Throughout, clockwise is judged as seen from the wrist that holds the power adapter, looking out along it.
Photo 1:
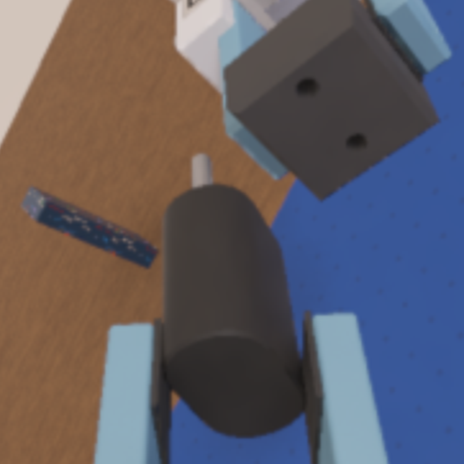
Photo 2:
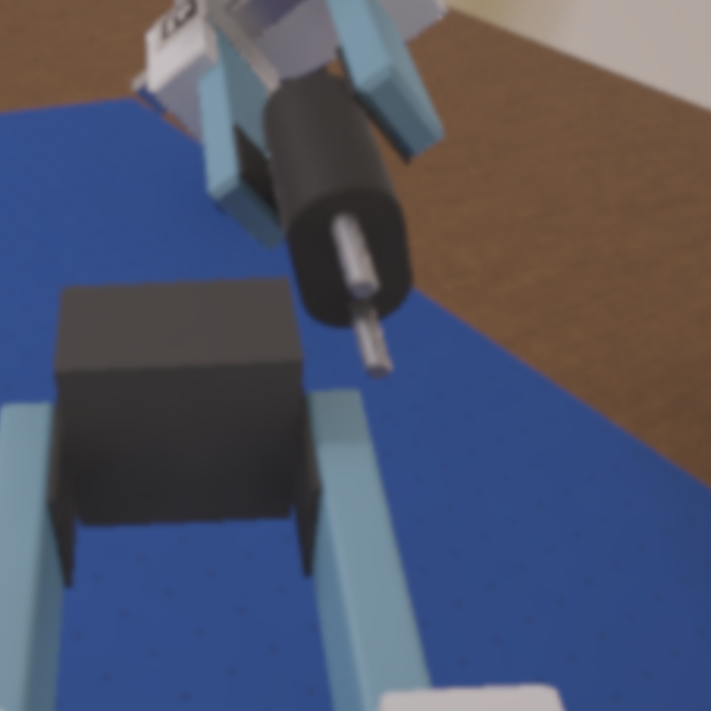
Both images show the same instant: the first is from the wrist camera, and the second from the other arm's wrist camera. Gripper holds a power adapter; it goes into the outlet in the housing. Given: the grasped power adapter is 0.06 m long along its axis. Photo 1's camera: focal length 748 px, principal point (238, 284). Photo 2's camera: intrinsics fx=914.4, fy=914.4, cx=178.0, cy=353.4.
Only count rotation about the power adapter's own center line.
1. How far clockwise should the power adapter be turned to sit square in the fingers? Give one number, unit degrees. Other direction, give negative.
25
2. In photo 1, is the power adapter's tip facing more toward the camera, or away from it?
away
